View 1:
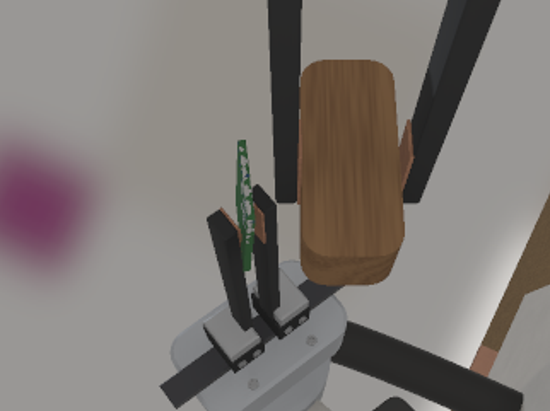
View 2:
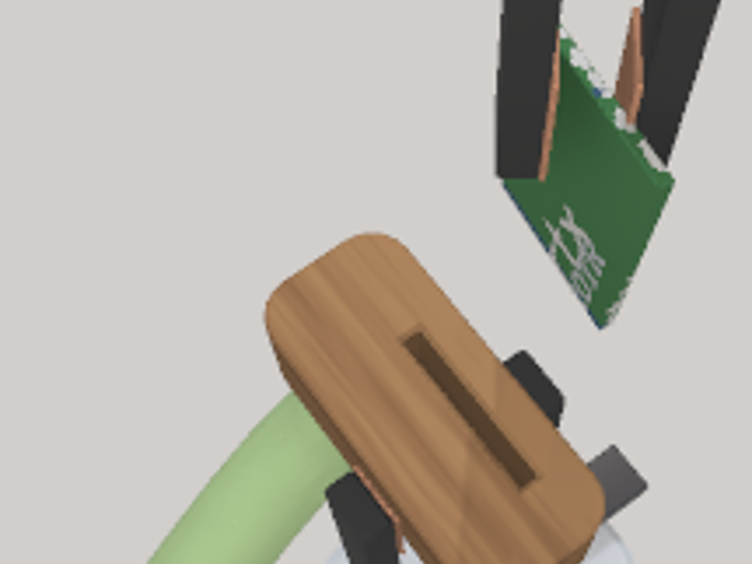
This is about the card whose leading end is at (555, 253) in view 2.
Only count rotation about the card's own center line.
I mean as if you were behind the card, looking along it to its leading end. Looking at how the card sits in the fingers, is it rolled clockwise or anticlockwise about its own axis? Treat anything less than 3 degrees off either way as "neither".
Anticlockwise
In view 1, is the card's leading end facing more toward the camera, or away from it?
Toward
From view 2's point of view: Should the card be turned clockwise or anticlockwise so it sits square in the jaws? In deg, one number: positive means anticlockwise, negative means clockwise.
-30.7
